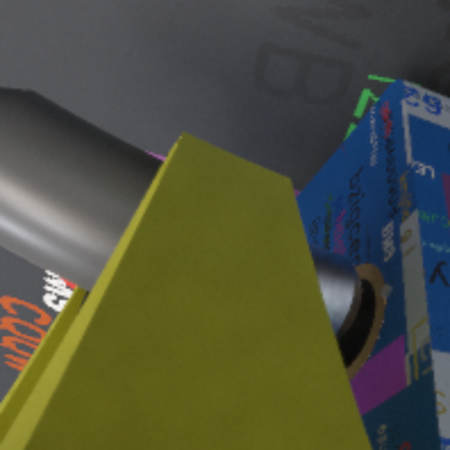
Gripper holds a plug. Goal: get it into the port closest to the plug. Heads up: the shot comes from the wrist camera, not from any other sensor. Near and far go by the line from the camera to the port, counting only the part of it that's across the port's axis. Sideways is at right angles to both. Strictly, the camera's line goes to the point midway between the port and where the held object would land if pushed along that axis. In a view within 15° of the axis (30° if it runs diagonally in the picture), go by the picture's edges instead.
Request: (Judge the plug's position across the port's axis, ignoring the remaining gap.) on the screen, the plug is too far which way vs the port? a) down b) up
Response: b

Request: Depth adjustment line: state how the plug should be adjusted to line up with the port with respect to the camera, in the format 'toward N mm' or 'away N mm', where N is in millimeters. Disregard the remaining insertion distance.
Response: away 4 mm
